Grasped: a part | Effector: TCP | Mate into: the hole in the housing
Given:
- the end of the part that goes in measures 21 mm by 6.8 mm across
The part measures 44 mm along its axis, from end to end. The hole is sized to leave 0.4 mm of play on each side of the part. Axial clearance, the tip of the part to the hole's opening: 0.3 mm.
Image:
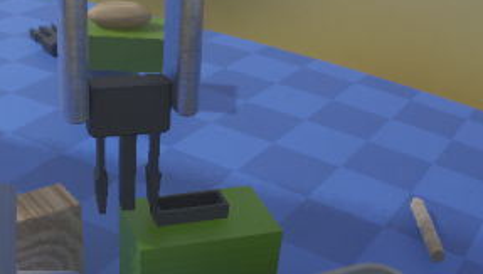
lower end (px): [126, 205]
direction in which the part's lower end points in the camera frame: [-0.05, 0.79, 0.61]
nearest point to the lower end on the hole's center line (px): [189, 200]
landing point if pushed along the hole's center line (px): [126, 206]
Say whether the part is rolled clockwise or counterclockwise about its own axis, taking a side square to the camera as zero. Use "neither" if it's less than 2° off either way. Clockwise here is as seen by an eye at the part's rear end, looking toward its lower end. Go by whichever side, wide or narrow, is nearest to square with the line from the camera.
counterclockwise
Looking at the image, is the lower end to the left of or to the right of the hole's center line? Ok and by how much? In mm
left, 20.4 mm
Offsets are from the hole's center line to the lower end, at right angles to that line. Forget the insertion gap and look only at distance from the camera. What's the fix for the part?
Move it away from the camera.
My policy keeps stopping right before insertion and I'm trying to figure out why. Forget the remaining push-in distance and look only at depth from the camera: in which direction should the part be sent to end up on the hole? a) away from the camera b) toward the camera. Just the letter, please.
a
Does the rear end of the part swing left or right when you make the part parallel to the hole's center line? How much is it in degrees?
left, 1°
